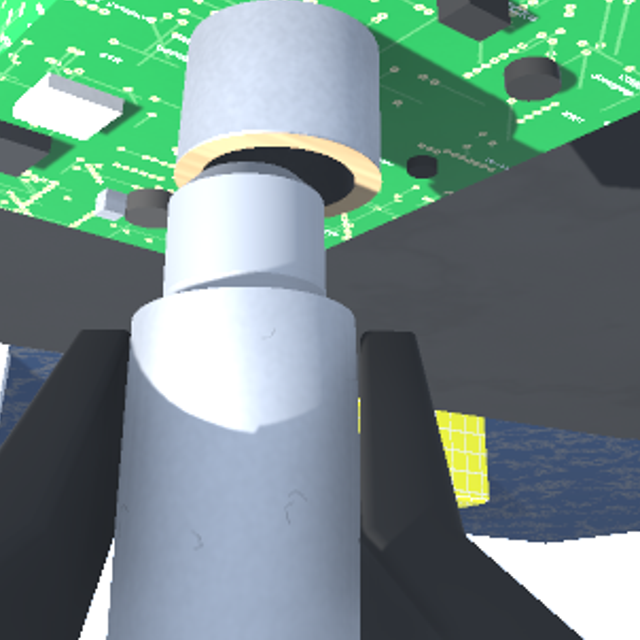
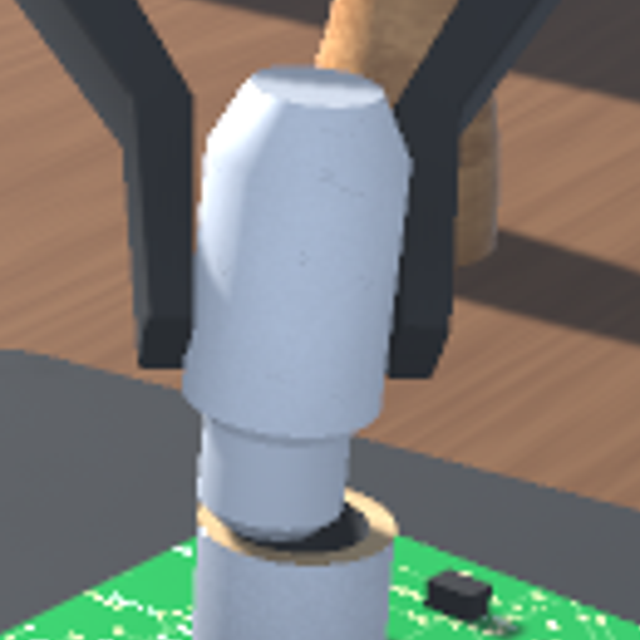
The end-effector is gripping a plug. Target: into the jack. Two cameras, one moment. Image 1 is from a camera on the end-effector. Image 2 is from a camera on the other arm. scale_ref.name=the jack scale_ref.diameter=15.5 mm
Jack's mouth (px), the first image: (278, 180)
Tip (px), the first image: (247, 185)
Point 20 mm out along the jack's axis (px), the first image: (268, 386)
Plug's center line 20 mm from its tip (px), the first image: (243, 390)
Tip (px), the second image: (267, 518)
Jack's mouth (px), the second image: (296, 521)
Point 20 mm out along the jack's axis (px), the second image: (308, 346)
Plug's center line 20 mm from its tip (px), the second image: (286, 343)
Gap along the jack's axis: 0.4 mm
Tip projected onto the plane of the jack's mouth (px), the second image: (266, 521)
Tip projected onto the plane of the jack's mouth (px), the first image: (247, 181)
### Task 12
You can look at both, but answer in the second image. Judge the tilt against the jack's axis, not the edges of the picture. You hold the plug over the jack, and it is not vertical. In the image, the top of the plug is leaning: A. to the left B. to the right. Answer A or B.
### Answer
B
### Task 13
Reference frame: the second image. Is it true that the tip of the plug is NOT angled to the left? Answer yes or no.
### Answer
no
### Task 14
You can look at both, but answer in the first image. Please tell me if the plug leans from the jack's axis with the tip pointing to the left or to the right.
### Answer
Left
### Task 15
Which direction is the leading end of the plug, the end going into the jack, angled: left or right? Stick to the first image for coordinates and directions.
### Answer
left
